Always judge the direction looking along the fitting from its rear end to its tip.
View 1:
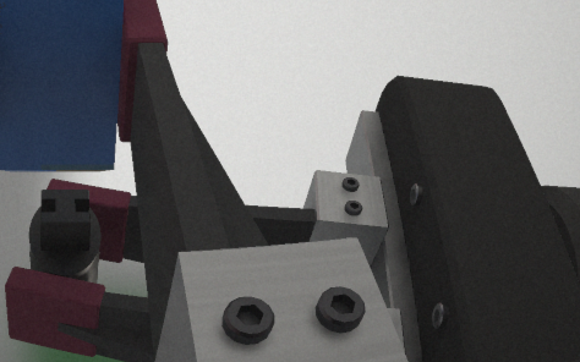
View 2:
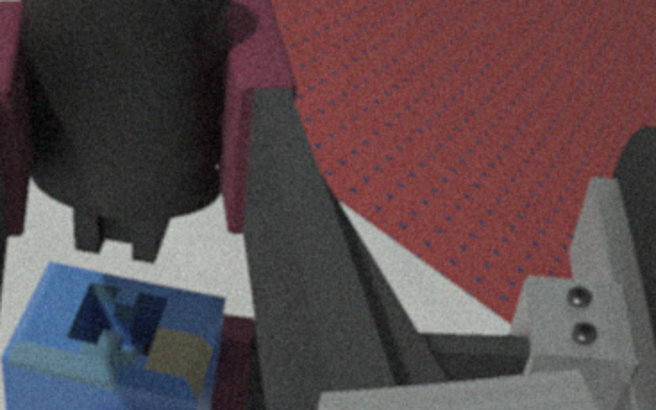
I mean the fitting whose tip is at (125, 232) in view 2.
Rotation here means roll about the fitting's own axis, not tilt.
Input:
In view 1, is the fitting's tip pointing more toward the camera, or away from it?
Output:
toward
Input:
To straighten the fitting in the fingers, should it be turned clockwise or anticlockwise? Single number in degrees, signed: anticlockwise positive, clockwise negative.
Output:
15
